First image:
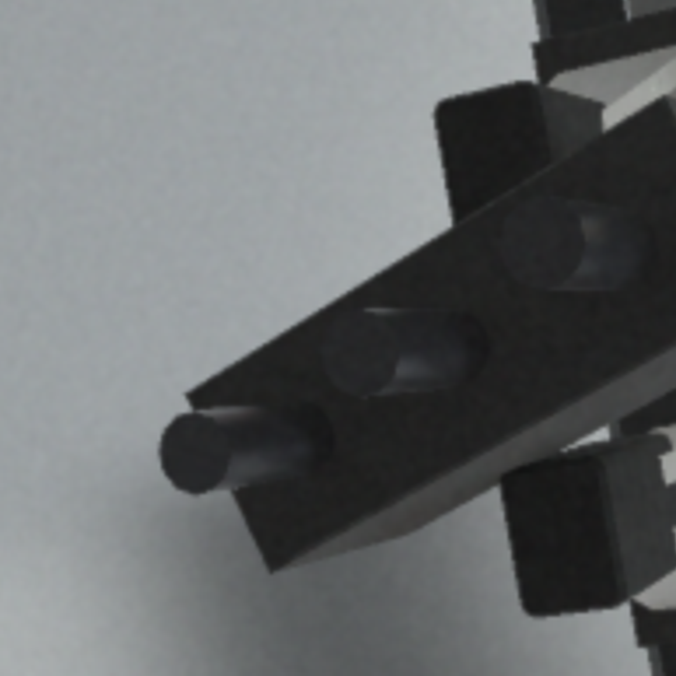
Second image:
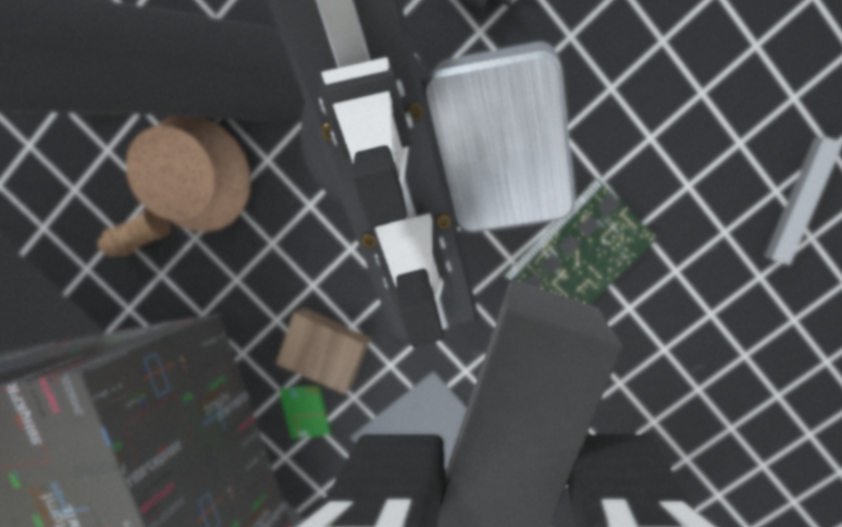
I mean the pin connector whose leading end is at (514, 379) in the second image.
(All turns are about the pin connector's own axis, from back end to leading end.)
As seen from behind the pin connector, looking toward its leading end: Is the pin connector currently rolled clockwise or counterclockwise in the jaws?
clockwise

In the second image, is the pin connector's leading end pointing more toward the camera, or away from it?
away

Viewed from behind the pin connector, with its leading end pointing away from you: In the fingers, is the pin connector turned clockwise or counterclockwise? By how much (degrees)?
18.6 deg clockwise

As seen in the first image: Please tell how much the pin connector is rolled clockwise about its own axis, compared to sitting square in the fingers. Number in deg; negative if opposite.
-18.6
